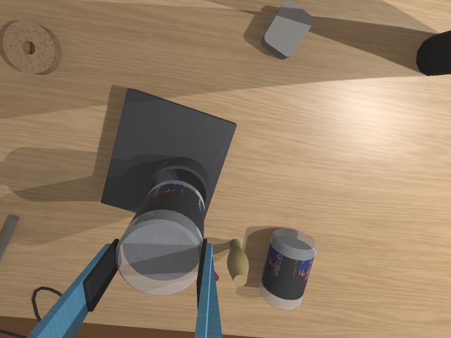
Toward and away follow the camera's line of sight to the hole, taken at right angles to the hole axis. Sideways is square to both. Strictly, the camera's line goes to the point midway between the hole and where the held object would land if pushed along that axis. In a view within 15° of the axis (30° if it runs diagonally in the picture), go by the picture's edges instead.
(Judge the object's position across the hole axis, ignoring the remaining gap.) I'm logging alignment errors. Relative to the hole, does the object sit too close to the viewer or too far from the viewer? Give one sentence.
It sits too far from the viewer.
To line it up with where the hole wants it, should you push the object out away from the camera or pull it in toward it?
Pull in
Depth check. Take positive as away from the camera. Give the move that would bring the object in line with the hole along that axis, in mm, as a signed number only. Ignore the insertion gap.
-2.9
